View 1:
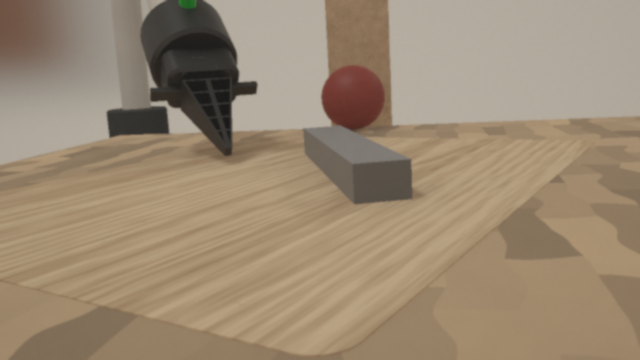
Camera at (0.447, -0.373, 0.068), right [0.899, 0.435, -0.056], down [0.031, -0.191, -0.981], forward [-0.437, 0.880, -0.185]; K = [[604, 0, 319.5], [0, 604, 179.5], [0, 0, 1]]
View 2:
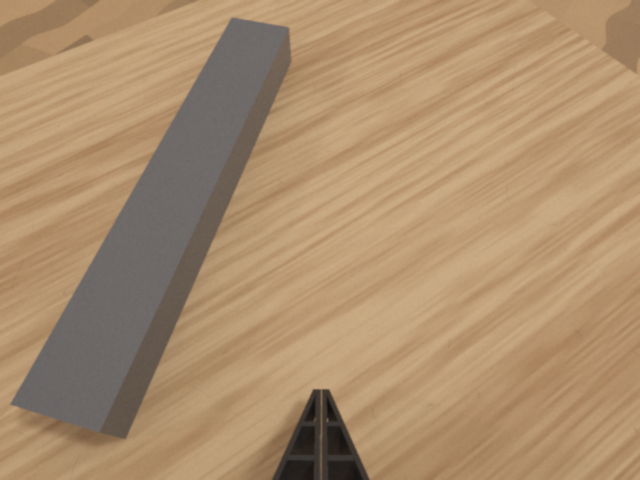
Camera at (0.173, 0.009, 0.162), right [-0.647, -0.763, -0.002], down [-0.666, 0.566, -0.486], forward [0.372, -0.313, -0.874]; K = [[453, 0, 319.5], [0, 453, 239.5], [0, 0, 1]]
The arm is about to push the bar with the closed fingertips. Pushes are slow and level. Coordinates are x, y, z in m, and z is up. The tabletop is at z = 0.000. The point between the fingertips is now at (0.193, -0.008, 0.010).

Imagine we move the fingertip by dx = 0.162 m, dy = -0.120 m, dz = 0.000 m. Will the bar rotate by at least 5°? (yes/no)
no

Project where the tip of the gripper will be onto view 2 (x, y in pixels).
(297, 8)

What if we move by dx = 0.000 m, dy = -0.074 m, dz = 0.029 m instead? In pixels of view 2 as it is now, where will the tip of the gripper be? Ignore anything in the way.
(499, 224)
